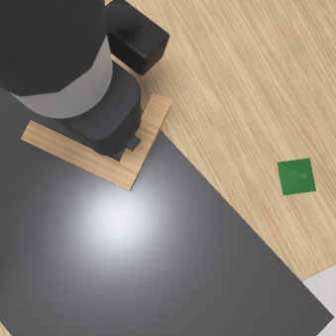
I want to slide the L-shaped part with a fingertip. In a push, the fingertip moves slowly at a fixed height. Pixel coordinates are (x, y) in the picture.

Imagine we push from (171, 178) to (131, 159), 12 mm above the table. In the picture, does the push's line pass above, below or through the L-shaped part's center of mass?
Through it

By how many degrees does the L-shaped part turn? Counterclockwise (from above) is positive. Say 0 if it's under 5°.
0
